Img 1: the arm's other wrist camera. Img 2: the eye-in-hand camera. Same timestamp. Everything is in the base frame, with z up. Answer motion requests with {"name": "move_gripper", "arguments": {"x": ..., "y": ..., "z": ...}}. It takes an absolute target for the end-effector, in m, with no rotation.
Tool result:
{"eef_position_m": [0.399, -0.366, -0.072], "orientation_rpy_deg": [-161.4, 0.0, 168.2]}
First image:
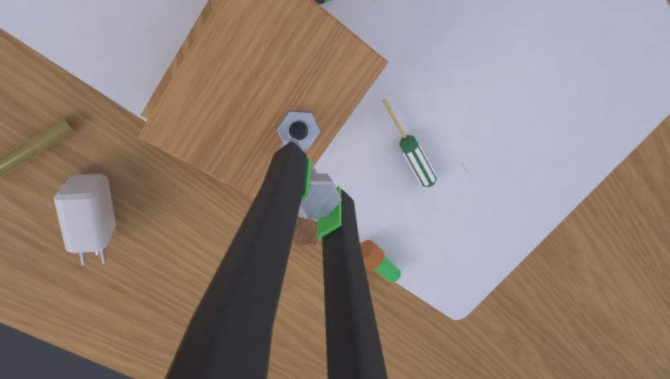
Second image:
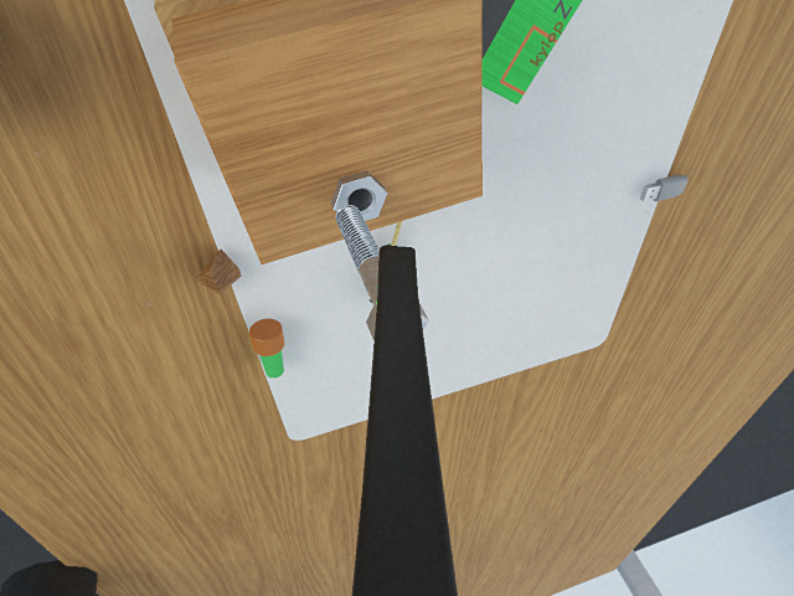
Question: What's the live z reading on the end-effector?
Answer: -0.072 m
